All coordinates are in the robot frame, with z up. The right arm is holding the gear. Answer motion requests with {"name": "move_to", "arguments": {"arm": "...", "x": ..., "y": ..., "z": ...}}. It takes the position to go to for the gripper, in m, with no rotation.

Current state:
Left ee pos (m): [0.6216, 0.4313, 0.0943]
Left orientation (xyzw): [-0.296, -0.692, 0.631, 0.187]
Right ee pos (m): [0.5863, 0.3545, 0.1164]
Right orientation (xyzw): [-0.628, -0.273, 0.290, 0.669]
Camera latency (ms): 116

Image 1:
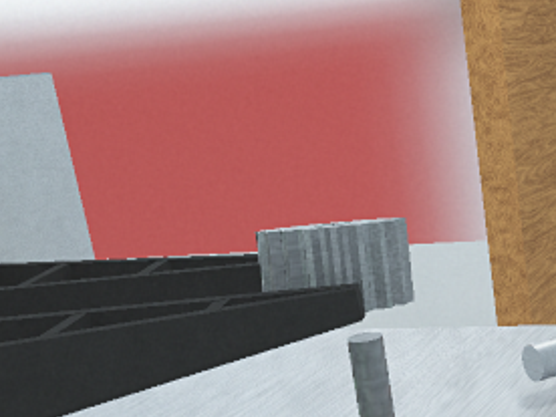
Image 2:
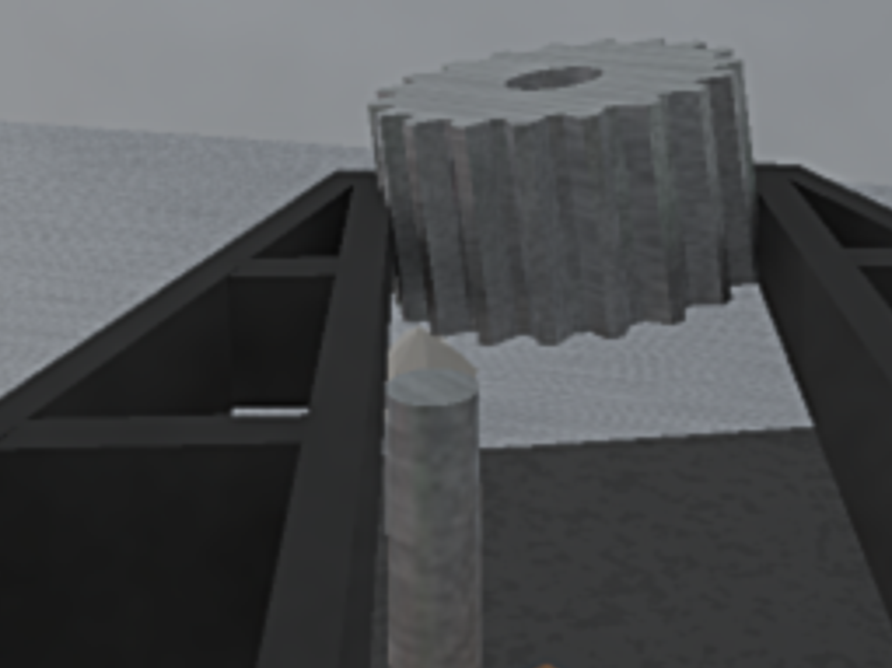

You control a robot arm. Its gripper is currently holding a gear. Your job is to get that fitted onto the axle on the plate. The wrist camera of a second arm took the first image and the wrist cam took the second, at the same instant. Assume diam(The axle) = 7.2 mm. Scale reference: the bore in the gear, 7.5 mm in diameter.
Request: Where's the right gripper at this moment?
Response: [0.5863, 0.3545, 0.1164]
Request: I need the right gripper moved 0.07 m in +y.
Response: {"name": "move_to", "arguments": {"arm": "right", "x": 0.5863, "y": 0.4245, "z": 0.1164}}
